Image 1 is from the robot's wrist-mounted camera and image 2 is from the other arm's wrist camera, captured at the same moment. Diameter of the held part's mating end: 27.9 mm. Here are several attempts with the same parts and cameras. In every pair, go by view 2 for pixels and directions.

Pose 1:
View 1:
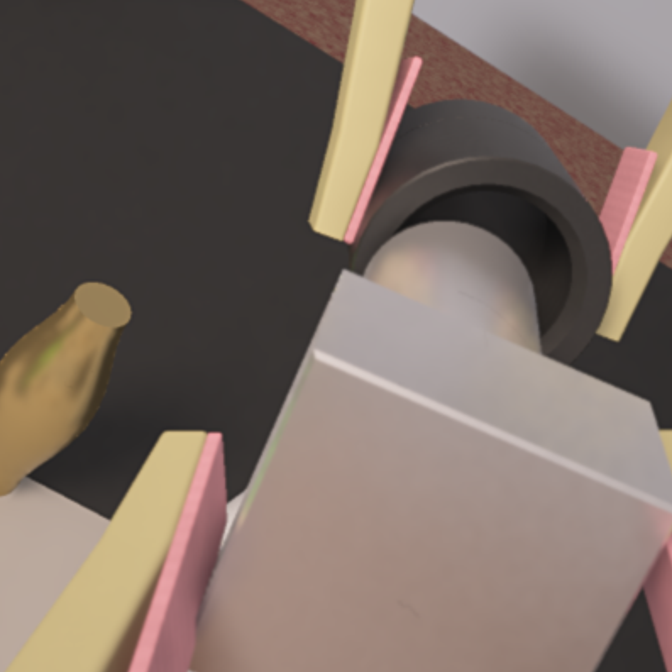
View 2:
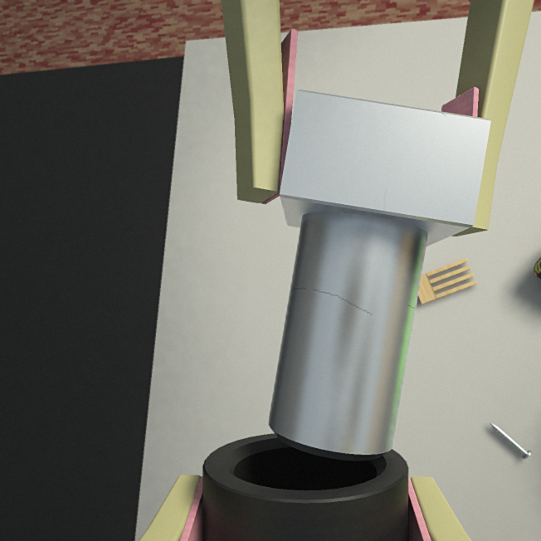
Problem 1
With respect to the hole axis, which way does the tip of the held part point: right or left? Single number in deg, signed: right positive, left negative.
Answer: -9
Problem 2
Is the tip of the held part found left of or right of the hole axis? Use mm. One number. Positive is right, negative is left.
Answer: +5.1
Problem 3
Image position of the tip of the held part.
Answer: (328, 441)

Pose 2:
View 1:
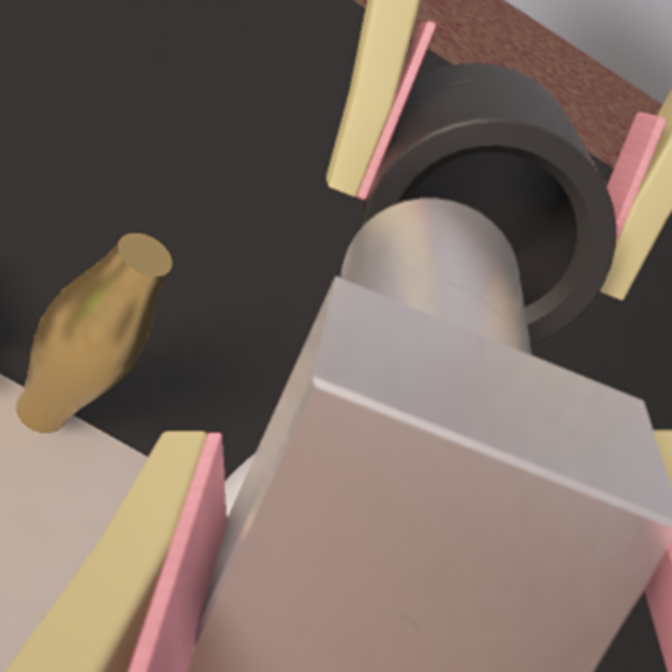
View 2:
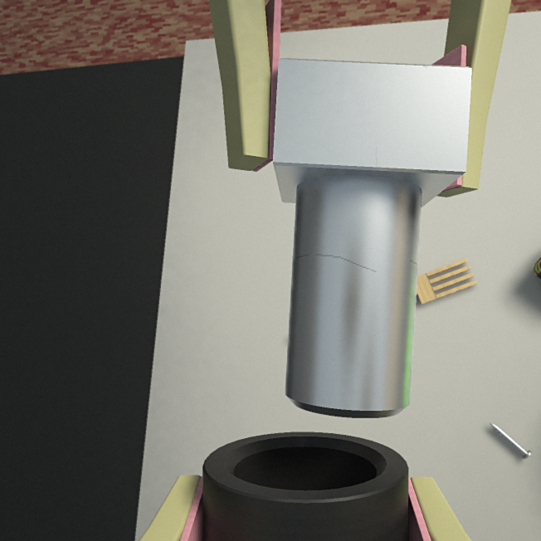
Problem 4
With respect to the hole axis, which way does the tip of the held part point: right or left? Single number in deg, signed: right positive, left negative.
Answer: -3
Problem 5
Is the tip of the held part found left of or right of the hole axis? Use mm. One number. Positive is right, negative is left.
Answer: +9.0
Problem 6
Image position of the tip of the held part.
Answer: (346, 405)
